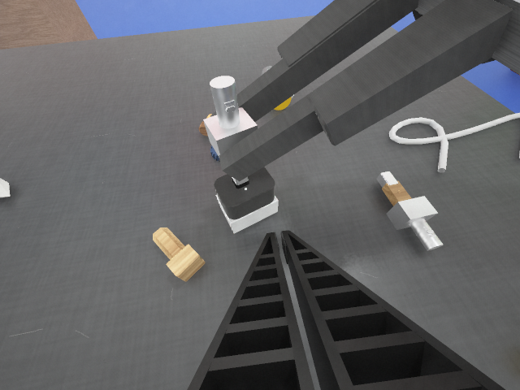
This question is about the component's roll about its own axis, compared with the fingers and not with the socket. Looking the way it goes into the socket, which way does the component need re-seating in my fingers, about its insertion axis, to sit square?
Clockwise
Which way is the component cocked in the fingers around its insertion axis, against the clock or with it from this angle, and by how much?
Against the clock, 14°
